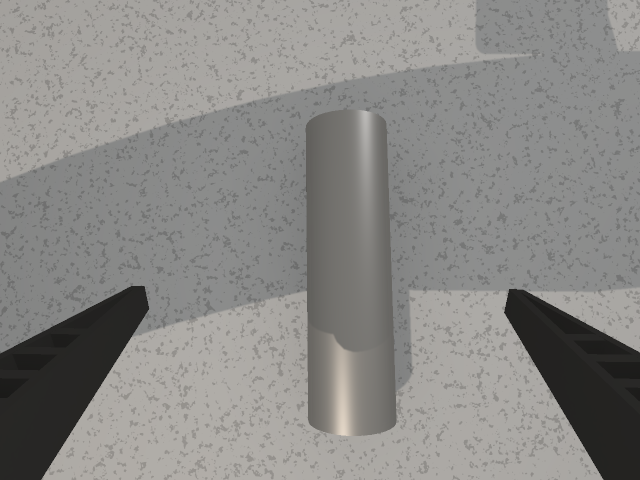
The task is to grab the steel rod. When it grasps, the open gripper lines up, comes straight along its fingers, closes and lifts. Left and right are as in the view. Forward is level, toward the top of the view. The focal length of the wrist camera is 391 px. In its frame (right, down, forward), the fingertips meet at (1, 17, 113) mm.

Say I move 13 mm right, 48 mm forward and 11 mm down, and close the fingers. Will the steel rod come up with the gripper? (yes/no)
no
